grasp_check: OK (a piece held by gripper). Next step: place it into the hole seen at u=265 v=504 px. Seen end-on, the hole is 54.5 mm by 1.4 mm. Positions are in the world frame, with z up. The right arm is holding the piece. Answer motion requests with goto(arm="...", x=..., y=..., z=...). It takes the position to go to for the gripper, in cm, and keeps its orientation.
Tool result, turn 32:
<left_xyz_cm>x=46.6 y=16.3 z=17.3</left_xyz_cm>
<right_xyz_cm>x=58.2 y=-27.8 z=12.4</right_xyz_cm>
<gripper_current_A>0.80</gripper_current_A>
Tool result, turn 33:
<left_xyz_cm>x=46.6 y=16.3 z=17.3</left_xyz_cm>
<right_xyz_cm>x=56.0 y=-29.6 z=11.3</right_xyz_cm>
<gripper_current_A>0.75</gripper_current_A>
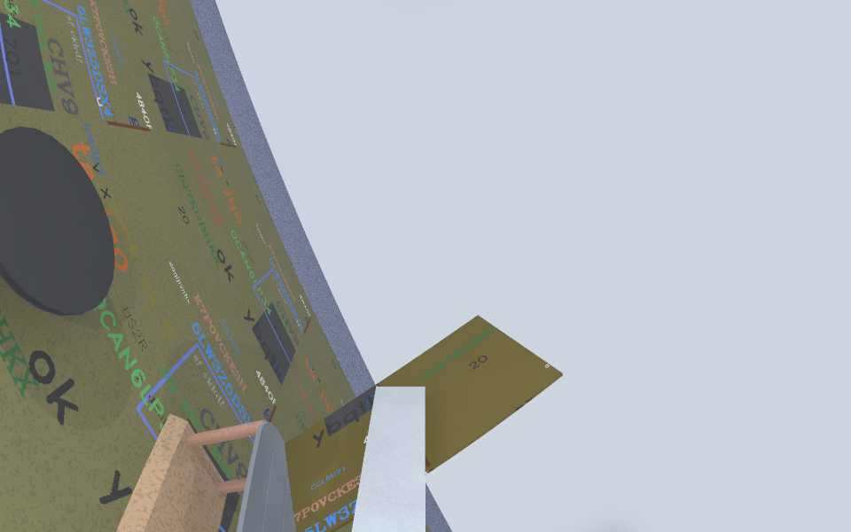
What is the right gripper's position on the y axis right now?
-29.6 cm

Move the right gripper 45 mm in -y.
goto(arm="right", x=56.0, y=-34.1, z=11.3)
